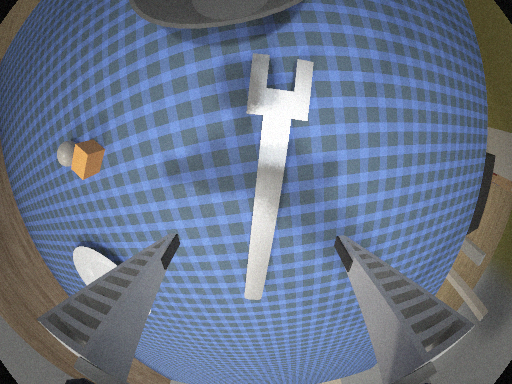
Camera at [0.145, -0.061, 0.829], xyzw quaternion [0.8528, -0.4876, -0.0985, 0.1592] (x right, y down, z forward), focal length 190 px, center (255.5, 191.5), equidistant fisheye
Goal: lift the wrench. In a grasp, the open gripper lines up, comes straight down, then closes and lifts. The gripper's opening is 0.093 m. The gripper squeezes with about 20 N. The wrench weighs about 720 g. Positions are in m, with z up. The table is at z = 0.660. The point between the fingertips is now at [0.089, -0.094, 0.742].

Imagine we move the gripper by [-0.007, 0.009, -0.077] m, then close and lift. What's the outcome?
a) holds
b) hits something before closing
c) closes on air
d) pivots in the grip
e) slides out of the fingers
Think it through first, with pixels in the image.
Open fingertips: [197, 193] and [295, 194]
Their height above the table: 0.005 m
Way in: clear.
The fingers overlap it by 0.008 m from their tips.
Width at the pads: 0.022 m
Once gripped, the pads press on it head-on.
Weight: about 720 g
Center of mass: [267, 195], 0.001 m horizontally from the middle of where it's gripped
The pads can hold that.
Answer: a

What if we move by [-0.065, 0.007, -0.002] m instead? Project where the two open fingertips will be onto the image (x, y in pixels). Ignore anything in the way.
[152, 285] and [268, 296]

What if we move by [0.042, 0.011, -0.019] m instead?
[198, 161] and [351, 164]

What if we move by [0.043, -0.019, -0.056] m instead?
[247, 169] and [357, 172]

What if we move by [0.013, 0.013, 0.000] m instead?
[166, 213] and [333, 215]

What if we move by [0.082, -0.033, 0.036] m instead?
[338, 162] and [477, 178]

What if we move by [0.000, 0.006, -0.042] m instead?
[191, 204] and [311, 206]

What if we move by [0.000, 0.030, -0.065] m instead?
[176, 180] and [281, 180]
